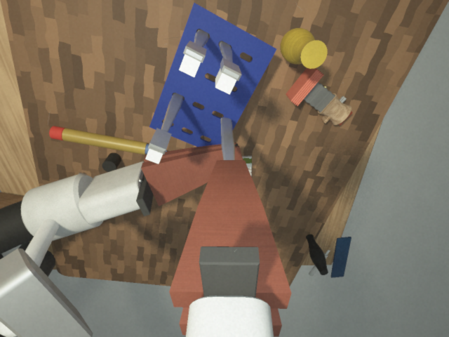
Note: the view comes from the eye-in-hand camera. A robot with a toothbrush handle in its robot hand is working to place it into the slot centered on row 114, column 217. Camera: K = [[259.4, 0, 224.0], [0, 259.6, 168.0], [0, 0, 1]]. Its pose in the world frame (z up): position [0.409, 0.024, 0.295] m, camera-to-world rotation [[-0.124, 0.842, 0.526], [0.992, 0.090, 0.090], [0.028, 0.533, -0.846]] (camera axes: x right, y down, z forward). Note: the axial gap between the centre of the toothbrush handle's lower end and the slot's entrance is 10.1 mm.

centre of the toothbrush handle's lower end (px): (225,118)
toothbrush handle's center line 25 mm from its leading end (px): (226,128)
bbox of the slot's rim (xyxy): [212, 110, 223, 118]
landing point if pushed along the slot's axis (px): (225,115)

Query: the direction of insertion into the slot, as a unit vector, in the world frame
[0.00, 0.00, -1.00]

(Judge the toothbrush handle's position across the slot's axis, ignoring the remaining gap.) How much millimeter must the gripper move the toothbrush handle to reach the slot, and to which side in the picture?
8.1 mm to the left

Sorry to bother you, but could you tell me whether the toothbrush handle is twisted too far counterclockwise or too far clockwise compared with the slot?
Counterclockwise

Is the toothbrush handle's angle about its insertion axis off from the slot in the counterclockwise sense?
Yes.

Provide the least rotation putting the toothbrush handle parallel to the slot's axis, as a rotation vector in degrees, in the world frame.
[0, 0, 0]
